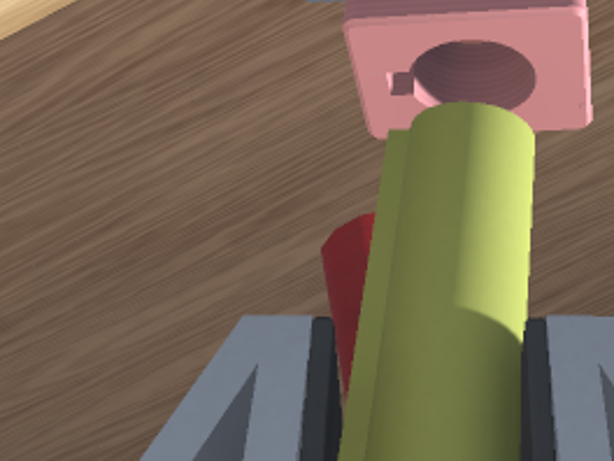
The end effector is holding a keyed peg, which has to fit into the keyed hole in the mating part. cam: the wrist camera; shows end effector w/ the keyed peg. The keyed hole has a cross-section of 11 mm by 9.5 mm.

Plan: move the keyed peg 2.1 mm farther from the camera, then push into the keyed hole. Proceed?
No. That move goes the wrong way. Swing the keyed peg's back end 5 deg right and 3 deg closer to the camera, pivoting on its tip. Roll it 6 deg clockwise, as seen from its back end. Move the keyed peg 2.1 mm closer to the camera. Then push it straight in.
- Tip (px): (472, 136)
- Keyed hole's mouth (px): (472, 80)
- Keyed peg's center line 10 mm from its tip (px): (459, 273)
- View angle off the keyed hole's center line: 54 deg
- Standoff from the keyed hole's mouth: 3.4 mm
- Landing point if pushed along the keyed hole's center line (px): (472, 96)
